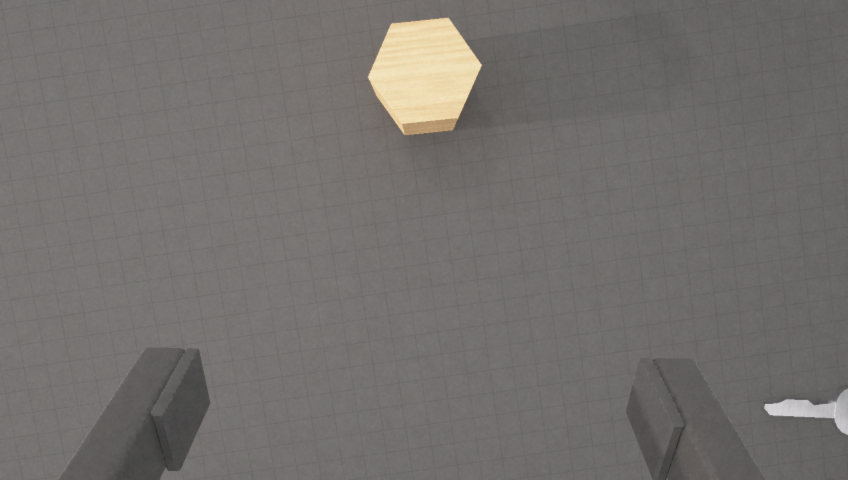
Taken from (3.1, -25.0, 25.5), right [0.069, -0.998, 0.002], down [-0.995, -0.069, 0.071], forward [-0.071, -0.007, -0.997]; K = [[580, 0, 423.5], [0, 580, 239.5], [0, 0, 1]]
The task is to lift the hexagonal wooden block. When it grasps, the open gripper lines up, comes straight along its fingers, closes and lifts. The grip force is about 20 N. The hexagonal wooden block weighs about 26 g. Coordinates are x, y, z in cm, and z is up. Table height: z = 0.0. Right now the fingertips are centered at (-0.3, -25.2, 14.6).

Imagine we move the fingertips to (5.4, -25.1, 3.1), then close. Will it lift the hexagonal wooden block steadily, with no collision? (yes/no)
no

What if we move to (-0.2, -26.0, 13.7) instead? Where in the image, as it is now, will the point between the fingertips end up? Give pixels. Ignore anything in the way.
(459, 362)

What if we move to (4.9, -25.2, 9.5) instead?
(433, 133)
